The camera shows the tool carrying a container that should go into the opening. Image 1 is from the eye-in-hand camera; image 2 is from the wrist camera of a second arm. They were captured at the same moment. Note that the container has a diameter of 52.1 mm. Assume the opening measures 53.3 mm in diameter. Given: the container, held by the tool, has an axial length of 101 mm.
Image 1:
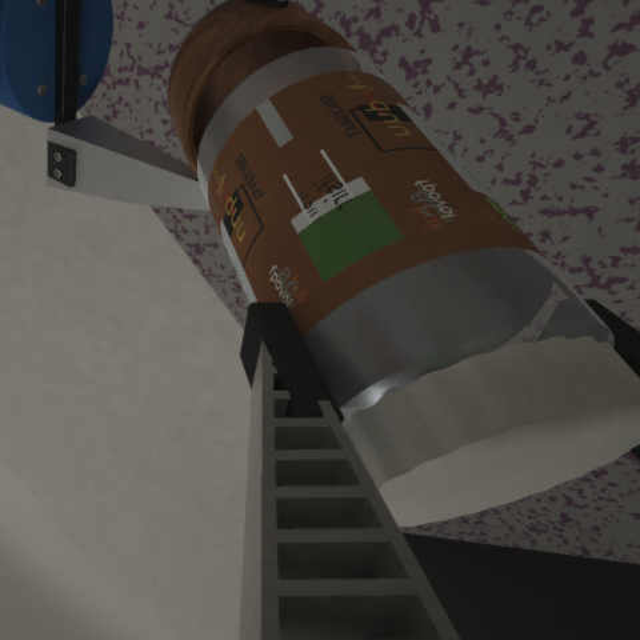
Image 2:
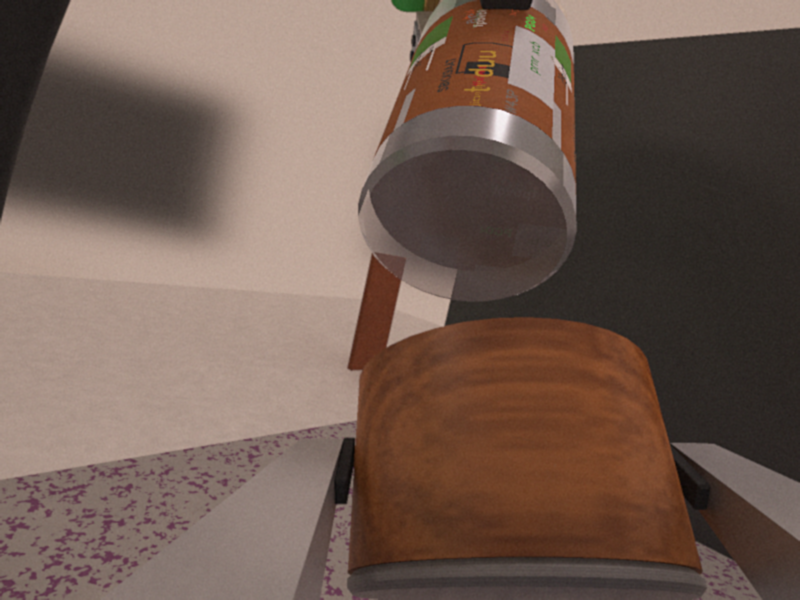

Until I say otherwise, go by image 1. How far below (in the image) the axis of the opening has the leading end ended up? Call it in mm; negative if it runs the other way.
-7.6

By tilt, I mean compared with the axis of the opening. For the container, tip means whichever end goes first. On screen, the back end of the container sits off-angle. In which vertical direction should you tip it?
Up

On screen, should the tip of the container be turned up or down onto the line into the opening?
down

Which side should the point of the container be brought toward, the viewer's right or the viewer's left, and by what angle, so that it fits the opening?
The viewer's right, 6°
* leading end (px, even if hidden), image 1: (286,141)
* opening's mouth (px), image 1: (272,122)
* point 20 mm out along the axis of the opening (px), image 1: (290,146)
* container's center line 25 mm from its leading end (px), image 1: (321,198)
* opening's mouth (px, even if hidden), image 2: (498,387)
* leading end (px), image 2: (461,236)
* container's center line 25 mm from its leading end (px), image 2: (473,172)
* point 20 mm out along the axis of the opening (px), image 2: (490,308)
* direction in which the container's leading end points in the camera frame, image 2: [-0.20, 0.76, -0.62]
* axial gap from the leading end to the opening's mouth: 35.0 mm
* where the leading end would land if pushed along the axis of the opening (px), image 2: (470,370)
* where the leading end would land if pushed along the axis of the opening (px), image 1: (253,98)
